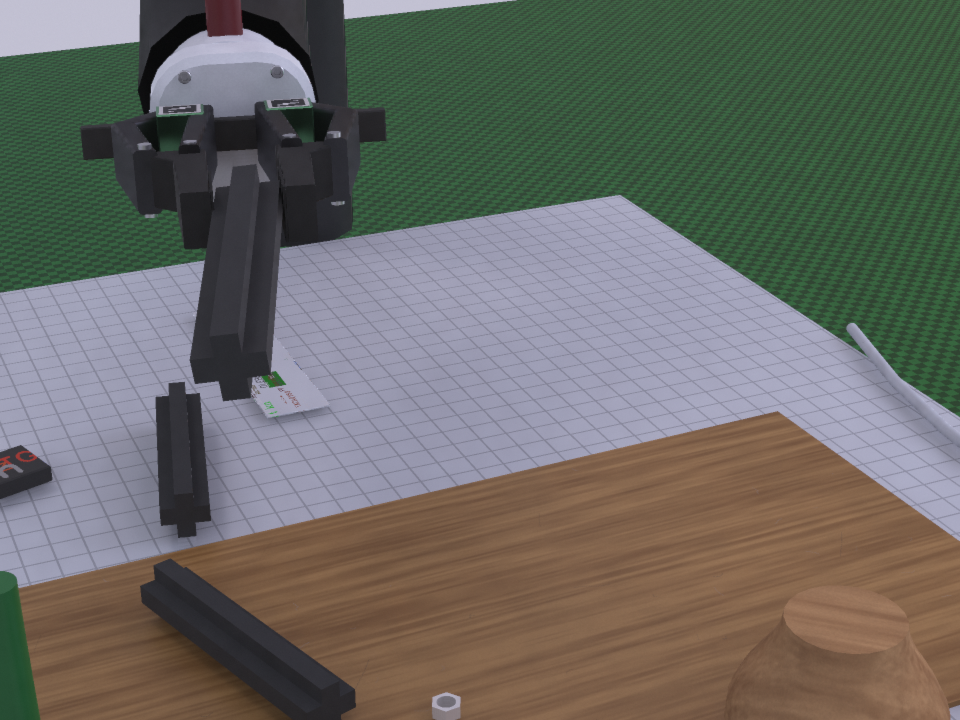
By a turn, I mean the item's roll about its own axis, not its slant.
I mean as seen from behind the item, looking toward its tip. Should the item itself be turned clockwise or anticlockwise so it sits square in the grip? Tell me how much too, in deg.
Anticlockwise, 6°

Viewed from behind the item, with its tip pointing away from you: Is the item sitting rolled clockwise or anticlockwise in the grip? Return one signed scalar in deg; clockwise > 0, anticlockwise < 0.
6
